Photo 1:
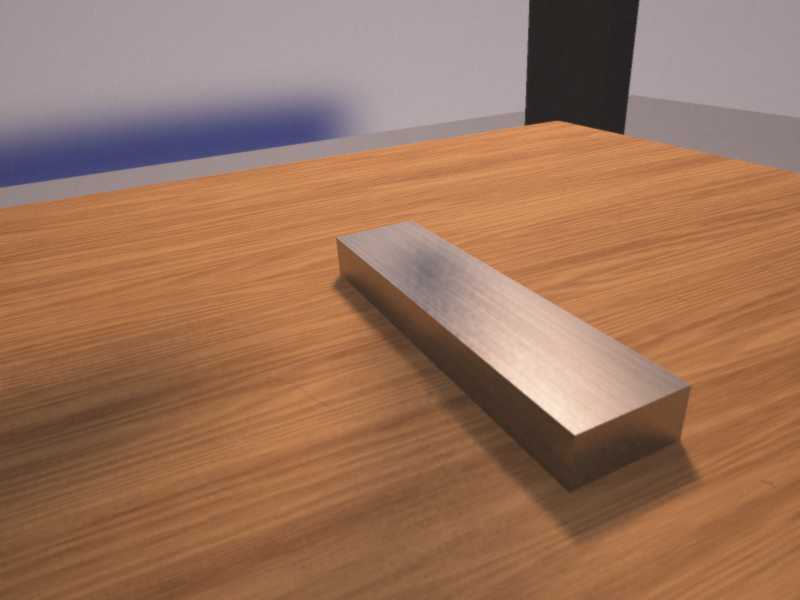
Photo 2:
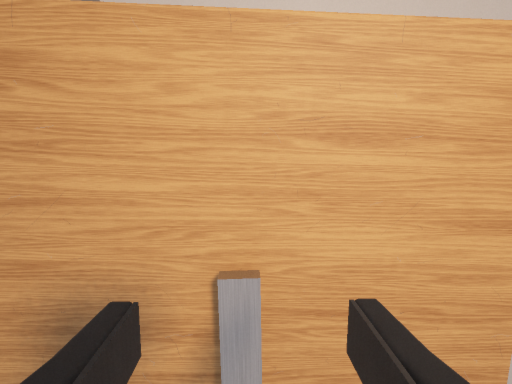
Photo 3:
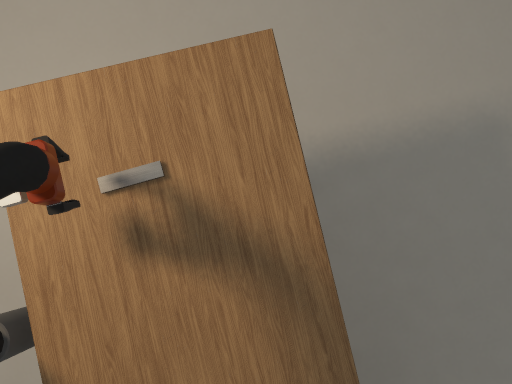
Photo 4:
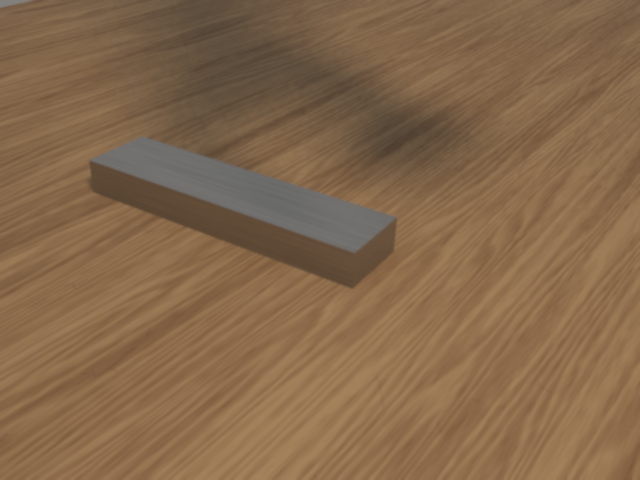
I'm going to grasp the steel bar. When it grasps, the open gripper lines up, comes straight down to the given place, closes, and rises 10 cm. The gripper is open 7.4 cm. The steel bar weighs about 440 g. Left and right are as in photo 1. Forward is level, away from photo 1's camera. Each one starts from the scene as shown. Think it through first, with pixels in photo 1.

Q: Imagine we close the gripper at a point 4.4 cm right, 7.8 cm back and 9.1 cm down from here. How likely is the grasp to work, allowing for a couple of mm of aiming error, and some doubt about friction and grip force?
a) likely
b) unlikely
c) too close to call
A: Open fingertips: (373, 286) and (594, 230)
Their height above the table: 2.2 cm
Way in: clear.
Between the pads: nothing. They close 0.8 cm short of it.
Answer: b

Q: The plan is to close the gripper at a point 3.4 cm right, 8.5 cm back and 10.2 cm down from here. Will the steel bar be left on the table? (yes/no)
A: Open fingertips: (337, 338) and (566, 274)
Their height above the table: 1.2 cm
Way in: clear.
The fingers overlap it by 0.3 cm from their tips.
Width at the pads: 3.0 cm
Once gripped, the pads press on it head-on.
Weight: about 440 g
Center of mass: (465, 313), 0.2 cm horizontally from the middle of where it's gripped
The pads can hold that.
Answer: no

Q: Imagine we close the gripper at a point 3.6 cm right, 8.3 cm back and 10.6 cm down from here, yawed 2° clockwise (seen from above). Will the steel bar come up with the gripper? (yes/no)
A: Open fingertips: (345, 344) and (572, 283)
Their height above the table: 0.8 cm
Way in: clear.
The fingers overlap it by 0.7 cm from their tips.
Width at the pads: 3.1 cm
Once gripped, the pads press on it head-on.
Weight: about 440 g
Center of mass: (465, 313), 0.0 cm horizontally from the middle of where it's gripped
The pads can hold that.
Answer: yes

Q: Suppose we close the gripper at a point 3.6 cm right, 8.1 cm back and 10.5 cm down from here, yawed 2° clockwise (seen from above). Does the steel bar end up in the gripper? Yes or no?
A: Open fingertips: (344, 340) and (569, 280)
Their height above the table: 0.8 cm
Way in: clear.
The fingers overlap it by 0.6 cm from their tips.
Width at the pads: 3.1 cm
Once gripped, the pads press on it head-on.
Weight: about 440 g
Center of mass: (465, 313), 0.1 cm horizontally from the middle of where it's gripped
The pads can hold that.
Answer: Yes

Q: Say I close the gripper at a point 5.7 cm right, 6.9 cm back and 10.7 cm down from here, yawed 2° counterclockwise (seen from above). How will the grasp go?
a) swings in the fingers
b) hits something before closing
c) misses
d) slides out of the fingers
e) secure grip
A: Open fingertips: (428, 323) and (619, 263)
Their height above the table: 0.7 cm
Way in: a finger hits the steel bar at (440, 314).
Answer: b

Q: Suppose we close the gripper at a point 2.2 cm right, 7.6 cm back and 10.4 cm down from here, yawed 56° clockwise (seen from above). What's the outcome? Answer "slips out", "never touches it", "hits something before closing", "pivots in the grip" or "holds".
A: Open fingertips: (321, 277) and (539, 324)
Their height above the table: 0.9 cm
Way in: a finger hits the steel bar at (546, 301).
Answer: hits something before closing

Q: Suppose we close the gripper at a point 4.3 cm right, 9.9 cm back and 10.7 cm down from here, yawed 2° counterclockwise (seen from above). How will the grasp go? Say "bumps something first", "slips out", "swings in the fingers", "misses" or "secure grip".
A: Open fingertips: (375, 386) and (605, 306)
Their height above the table: 0.7 cm
Way in: clear.
The fingers overlap it by 0.8 cm from their tips.
Width at the pads: 3.0 cm
Once gripped, the pads press on it head-on.
Weight: about 440 g
Center of mass: (465, 313), 1.8 cm horizontally from the middle of where it's gripped
The pads can hold that.
Answer: secure grip
